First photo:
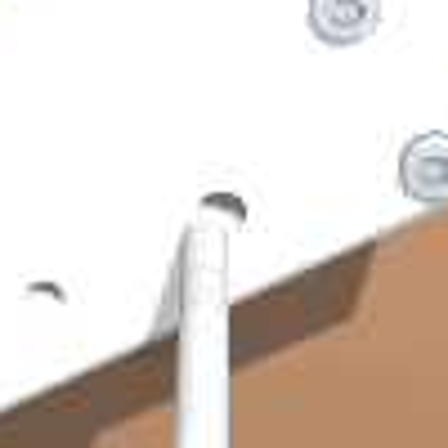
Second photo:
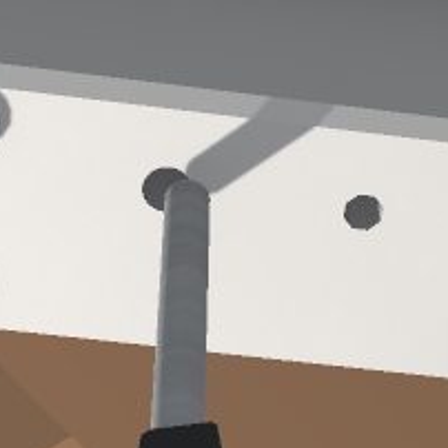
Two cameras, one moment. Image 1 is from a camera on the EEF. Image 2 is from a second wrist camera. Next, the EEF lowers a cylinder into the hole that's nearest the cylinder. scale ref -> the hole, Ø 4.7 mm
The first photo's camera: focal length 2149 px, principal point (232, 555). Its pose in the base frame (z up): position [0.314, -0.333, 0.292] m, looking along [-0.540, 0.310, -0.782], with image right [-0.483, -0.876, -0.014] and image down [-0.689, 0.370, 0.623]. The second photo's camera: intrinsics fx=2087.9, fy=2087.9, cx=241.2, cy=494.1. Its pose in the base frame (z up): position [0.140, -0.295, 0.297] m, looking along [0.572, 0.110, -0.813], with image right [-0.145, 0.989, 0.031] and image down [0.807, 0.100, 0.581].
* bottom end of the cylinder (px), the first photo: (205, 239)
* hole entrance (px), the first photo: (221, 213)
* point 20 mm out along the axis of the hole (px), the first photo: (217, 332)
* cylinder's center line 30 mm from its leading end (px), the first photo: (201, 420)
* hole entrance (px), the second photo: (167, 189)
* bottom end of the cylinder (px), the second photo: (187, 199)
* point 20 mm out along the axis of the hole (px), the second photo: (167, 296)
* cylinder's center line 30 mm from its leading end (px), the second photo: (179, 376)
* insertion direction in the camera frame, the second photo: [-0.03, -0.58, 0.81]
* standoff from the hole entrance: 2.4 mm
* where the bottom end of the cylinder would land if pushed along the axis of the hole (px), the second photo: (187, 187)
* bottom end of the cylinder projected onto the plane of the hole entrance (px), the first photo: (206, 225)
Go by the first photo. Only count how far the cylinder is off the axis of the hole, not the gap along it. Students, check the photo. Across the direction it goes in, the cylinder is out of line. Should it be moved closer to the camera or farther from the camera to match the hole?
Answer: Closer
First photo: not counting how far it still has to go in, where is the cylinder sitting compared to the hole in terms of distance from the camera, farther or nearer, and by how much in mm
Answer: farther, 1.3 mm
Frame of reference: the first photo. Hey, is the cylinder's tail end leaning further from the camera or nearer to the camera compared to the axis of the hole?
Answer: nearer
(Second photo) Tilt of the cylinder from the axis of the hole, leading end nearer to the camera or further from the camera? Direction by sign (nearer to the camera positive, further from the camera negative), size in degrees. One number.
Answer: 1.1
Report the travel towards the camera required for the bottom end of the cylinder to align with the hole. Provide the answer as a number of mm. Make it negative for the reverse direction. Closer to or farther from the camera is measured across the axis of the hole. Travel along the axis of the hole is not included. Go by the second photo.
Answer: -0.2
